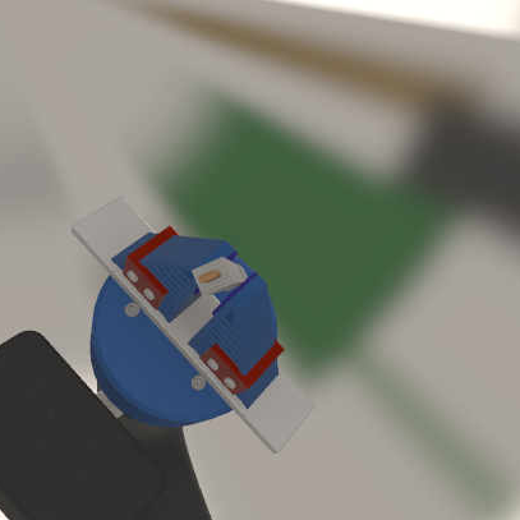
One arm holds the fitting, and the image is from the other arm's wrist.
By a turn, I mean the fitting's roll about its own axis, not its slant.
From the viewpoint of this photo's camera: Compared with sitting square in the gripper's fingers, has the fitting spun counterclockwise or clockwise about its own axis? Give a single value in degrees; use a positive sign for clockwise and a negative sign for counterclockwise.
19
